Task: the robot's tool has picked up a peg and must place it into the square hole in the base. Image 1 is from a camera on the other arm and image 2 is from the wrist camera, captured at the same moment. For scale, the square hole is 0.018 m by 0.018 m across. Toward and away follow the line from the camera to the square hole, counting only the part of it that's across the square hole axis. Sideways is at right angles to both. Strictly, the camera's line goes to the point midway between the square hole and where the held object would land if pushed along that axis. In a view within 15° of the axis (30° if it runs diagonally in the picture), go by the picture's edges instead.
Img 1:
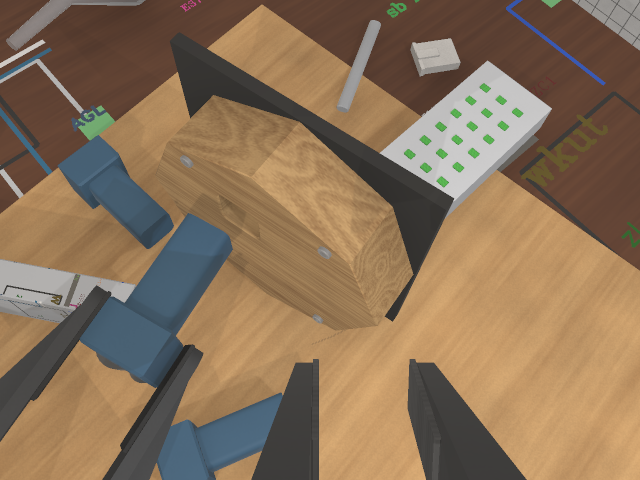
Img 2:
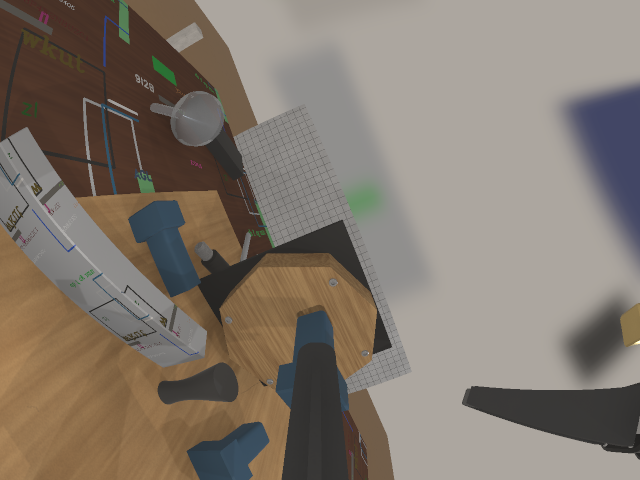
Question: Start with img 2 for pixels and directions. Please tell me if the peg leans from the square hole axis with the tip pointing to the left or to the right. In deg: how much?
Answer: 0 deg

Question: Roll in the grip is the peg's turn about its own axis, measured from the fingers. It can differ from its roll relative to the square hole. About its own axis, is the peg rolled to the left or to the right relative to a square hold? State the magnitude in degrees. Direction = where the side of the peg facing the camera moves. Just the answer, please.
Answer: Left, 21 deg

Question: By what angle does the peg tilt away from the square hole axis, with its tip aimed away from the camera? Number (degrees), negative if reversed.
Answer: -6

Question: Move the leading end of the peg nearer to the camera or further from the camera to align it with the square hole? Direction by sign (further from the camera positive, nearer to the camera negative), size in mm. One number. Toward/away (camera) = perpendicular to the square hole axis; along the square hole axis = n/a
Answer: +4.3

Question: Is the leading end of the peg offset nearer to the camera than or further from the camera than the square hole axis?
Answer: Nearer

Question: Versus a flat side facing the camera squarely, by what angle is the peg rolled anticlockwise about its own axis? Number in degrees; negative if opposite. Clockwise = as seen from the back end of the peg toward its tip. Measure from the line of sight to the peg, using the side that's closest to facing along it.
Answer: +23
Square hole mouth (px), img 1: (238, 217)
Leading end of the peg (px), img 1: (210, 232)
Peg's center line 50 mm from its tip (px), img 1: (128, 353)
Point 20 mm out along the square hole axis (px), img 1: (203, 258)
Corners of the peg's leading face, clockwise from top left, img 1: (186, 210), (228, 234), (233, 251), (193, 230)
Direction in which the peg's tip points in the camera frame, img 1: [0.49, -0.81, 0.34]
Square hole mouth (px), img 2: (314, 320)
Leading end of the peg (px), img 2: (315, 324)
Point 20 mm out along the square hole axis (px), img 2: (313, 339)
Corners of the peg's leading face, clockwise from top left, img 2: (295, 317), (324, 309), (334, 330), (307, 338)
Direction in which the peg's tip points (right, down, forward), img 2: [0.00, -0.38, 0.93]
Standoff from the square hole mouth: 11.3 mm
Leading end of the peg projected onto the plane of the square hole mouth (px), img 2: (315, 314)
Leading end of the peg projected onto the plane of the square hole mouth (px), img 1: (230, 209)

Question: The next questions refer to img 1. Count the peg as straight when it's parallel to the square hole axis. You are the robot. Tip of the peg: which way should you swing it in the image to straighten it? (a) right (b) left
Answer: a

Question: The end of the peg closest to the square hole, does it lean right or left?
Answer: It leans left.

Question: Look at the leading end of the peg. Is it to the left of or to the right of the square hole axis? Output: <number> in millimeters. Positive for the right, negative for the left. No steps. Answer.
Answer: -4.3
